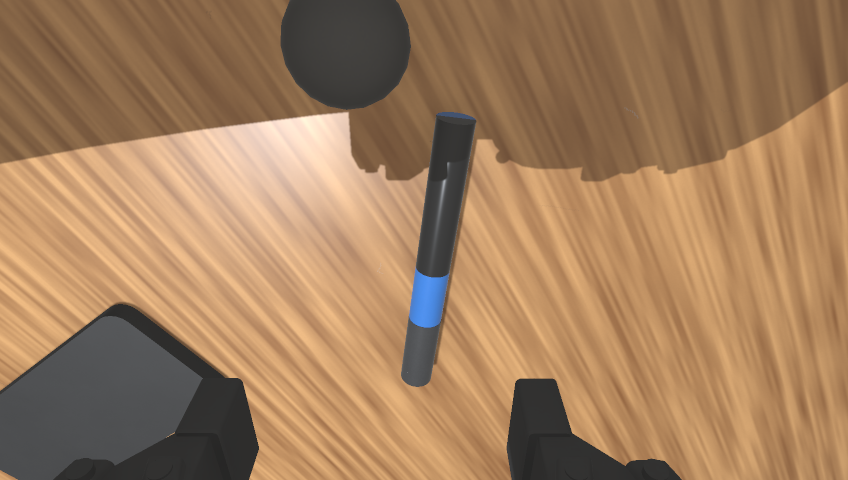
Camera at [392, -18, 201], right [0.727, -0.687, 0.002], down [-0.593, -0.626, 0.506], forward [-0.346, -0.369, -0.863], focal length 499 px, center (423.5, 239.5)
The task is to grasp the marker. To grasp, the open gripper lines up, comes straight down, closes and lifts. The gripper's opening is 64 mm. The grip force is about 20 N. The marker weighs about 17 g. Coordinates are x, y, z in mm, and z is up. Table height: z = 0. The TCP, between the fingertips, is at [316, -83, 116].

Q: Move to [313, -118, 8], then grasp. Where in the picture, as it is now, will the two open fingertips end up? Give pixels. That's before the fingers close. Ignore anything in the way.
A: [379, 267] and [517, 267]

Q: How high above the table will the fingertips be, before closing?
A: 8 mm

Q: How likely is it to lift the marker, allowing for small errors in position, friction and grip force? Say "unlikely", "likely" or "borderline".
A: borderline

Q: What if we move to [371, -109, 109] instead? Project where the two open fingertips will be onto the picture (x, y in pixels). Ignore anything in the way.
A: [488, 335] and [753, 335]

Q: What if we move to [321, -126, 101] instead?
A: [394, 435] and [605, 435]

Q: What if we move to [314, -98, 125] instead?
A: [289, 477] and [550, 477]

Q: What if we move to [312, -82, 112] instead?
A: [244, 406] and [493, 407]
